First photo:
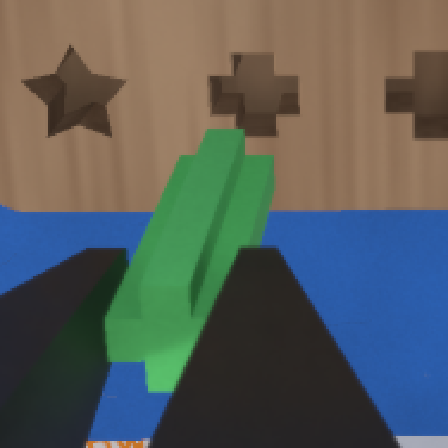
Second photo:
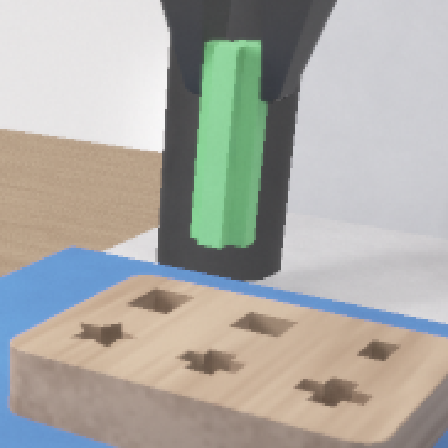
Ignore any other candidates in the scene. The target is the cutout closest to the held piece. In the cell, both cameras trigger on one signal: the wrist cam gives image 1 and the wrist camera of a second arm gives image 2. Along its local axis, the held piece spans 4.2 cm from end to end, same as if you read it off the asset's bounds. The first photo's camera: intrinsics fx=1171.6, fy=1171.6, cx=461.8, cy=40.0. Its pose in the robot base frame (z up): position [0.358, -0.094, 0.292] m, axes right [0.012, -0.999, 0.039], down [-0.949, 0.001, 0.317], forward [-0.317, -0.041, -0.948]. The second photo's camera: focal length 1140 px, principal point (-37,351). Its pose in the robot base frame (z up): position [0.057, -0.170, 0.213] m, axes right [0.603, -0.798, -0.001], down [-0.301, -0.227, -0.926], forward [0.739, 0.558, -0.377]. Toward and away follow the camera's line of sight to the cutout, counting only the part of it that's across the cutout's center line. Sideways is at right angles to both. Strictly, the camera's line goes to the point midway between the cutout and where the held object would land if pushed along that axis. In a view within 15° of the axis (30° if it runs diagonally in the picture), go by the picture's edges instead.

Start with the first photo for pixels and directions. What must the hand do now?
It's lined up and straight, so slide it straight in.
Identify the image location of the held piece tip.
(228,171)
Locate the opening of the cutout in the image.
(254,96)
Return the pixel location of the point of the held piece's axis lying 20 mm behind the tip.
(203,239)
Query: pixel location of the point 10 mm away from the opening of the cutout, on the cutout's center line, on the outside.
(246,119)
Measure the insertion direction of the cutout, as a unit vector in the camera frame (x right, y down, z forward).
[-0.04, -0.32, 0.95]
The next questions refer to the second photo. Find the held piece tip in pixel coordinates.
(221,239)
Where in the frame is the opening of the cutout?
(211,360)
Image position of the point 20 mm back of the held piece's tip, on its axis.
(229,150)
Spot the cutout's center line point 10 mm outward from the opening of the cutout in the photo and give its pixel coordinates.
(214,320)
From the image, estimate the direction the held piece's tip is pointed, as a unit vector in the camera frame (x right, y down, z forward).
[0.00, 0.93, 0.38]
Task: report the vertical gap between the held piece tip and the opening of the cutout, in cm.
2.93 cm
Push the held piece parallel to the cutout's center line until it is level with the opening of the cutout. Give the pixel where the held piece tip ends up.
(211,360)
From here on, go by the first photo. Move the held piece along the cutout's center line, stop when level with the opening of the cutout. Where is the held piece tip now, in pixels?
(254,96)
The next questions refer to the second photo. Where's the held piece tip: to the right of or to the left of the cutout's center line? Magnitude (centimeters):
0.00 cm
